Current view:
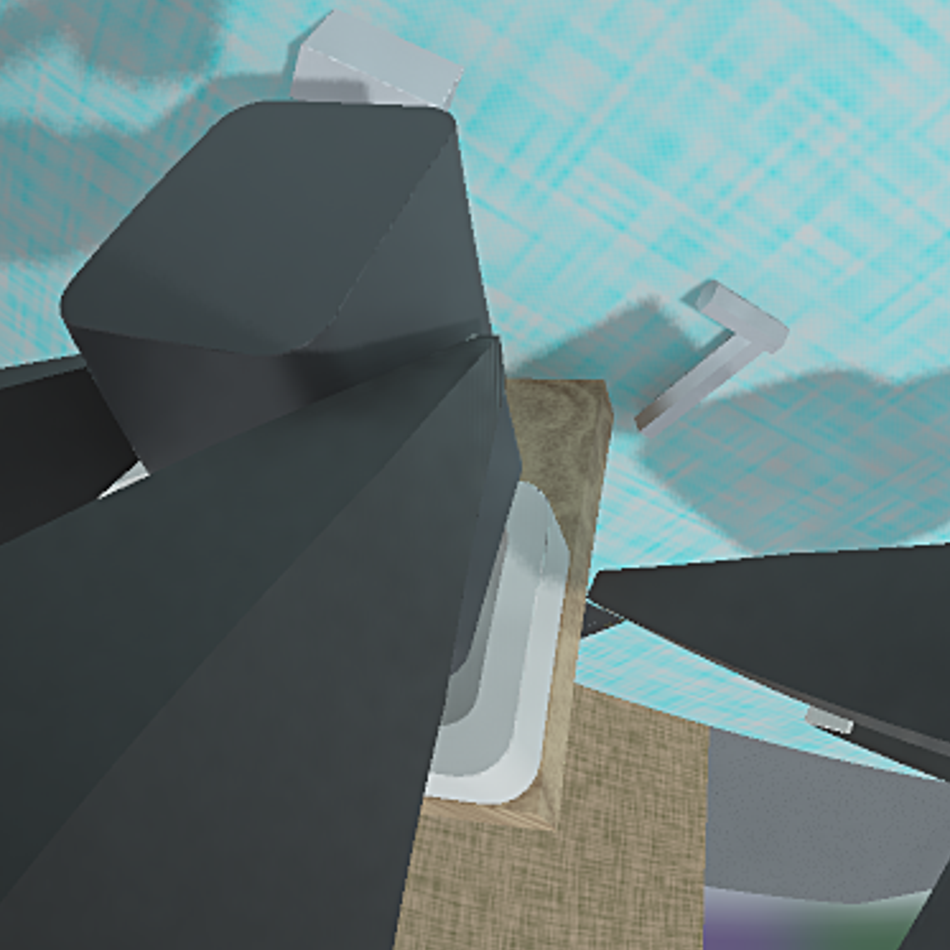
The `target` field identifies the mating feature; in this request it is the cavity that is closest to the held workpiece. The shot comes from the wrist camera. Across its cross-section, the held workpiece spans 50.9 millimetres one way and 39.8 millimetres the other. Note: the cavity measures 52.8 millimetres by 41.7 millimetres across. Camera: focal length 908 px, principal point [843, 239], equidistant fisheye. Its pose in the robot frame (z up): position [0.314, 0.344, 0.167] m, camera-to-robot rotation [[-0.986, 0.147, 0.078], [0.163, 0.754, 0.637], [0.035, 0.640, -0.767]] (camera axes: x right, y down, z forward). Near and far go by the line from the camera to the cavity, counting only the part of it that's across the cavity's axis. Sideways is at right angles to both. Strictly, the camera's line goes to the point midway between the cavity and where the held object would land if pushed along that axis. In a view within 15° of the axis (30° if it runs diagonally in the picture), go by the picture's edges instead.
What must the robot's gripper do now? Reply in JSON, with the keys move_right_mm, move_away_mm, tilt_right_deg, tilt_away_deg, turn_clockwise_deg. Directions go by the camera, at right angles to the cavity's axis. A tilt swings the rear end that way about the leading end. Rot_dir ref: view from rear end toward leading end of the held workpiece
{"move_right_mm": -5.6, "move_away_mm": 16.4, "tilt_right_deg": -6, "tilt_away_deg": 1, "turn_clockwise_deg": -2}
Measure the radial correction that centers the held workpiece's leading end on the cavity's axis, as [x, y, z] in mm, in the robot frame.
[15.4, -2.8, -7.4]
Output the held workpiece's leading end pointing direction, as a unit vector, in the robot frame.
[0.26, 0.96, 0.06]
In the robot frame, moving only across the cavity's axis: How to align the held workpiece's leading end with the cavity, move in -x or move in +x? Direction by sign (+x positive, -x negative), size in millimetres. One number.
15.4
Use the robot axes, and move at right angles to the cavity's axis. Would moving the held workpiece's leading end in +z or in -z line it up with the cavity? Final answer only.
-z
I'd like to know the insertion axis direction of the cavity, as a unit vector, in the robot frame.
[0.18, 0.98, 0.00]
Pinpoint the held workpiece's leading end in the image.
[390, 540]
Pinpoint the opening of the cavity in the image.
[405, 607]
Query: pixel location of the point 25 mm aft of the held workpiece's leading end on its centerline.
[349, 446]
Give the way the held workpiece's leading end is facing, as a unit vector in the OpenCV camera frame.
[-0.09, 0.80, 0.59]
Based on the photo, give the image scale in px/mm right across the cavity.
4.3
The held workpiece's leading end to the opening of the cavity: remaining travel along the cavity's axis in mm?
41.9 mm
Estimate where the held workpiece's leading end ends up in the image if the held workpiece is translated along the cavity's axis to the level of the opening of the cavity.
[464, 644]
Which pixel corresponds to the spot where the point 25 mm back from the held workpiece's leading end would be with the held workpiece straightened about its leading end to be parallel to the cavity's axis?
[335, 452]
